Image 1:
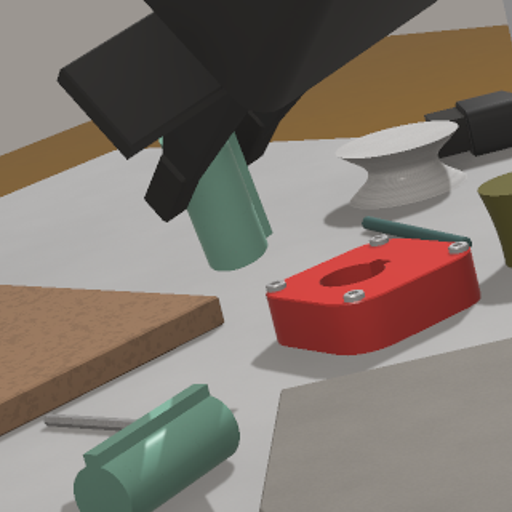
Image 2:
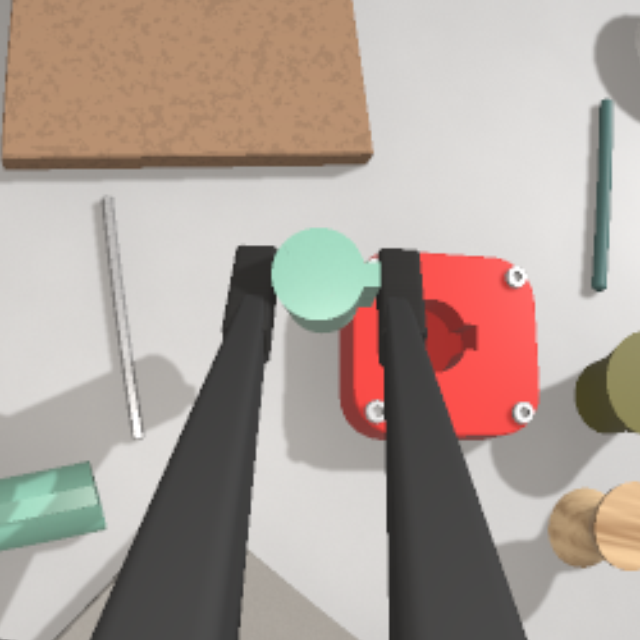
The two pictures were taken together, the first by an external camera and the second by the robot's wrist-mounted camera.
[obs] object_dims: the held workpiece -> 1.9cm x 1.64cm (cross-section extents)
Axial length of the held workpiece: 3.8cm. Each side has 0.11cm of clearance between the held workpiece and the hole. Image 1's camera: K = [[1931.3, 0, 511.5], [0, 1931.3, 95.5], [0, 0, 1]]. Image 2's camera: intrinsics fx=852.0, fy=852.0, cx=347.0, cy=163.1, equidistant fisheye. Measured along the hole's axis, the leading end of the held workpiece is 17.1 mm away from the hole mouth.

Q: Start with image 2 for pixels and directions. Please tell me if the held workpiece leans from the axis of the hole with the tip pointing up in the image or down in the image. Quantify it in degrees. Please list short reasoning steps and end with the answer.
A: Tip at (322, 296)
30 mm back along its center line: (319, 279)
If it were straight, that would be at (356, 257)
The difference has a component of 23.4 px down in the image
At about 5.18 px/mm, that's 23.4 / 5.18 = 4.5 mm
Its tail end leans asin(4.5 / 30) = 9° that way, so its tip points up in the image
=> 9 degrees up
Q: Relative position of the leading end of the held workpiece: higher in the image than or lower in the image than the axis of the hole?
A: higher
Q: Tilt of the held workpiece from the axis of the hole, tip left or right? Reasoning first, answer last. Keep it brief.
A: Tip at (322, 296)
30 mm back along its center line: (319, 279)
If it were straight, that would be at (356, 257)
The difference has a component of 35.8 px left
At about 5.28 px/mm, that's 35.8 / 5.28 = 6.8 mm
Its tail end leans asin(6.8 / 30) = 13° that way, so its tip points right
=> right
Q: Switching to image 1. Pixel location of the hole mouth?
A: (352, 274)
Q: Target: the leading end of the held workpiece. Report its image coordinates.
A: (238, 253)
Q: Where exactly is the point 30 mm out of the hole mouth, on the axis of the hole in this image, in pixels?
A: (327, 170)
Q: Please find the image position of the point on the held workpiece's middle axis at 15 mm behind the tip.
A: (219, 206)
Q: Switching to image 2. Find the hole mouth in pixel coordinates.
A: (432, 335)
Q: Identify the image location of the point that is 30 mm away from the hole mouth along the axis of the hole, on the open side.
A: (478, 307)
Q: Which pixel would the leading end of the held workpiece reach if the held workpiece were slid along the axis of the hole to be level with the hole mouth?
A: (307, 313)
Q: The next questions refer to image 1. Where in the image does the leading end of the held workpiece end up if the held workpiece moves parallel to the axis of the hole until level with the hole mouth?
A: (253, 314)
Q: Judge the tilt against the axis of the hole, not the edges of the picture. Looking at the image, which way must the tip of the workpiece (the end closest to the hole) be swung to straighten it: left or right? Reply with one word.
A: left
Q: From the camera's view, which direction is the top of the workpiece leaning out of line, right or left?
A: Left
